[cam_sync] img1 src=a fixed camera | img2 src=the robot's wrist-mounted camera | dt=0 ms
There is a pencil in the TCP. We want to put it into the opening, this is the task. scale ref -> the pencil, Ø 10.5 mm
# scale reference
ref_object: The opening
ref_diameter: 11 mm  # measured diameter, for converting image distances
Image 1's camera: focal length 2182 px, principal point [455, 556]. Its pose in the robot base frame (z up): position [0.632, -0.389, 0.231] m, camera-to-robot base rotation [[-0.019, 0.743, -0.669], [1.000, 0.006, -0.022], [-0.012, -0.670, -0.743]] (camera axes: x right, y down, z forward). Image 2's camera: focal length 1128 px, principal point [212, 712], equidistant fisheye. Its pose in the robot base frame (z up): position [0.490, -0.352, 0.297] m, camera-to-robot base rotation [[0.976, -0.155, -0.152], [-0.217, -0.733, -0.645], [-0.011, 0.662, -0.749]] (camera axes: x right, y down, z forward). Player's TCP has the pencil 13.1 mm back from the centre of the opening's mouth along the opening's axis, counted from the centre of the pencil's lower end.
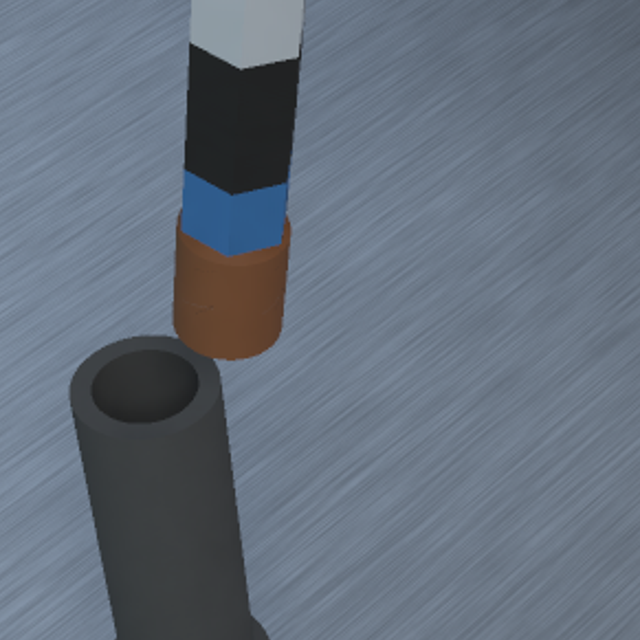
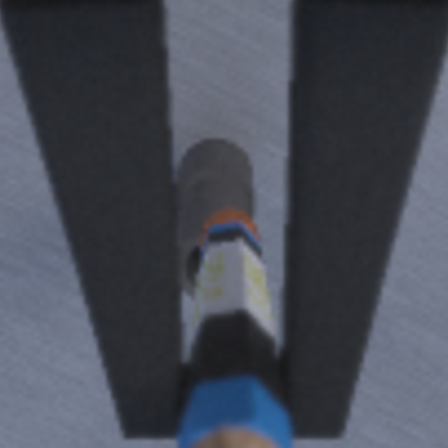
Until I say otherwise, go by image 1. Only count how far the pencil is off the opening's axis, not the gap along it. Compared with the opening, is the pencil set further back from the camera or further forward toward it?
Further forward
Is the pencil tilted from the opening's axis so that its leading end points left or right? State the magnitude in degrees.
Left, 8°
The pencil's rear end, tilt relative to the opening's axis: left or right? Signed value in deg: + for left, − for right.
-8
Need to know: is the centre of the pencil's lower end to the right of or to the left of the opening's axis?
Right
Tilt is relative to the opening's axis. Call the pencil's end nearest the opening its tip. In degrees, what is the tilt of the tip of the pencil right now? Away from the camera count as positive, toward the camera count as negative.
+3°
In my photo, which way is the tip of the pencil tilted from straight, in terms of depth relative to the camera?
Away from the camera
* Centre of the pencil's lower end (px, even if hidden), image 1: [226, 328]
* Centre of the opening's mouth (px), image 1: [145, 386]
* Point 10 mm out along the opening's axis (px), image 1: [133, 312]
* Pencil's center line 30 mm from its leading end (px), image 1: [244, 76]
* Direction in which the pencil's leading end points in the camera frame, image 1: [-0.13, 0.64, 0.76]
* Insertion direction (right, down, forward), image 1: [0.01, 0.67, 0.74]
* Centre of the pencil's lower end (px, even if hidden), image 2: [229, 235]
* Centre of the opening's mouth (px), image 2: [212, 267]
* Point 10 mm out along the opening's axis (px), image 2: [211, 284]
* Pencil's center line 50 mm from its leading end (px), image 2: [230, 289]
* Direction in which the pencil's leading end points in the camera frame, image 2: [0.01, -0.55, 0.84]
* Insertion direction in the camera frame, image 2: [0.01, -0.66, 0.75]
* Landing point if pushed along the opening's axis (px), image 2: [229, 215]
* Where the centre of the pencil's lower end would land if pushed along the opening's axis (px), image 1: [238, 426]
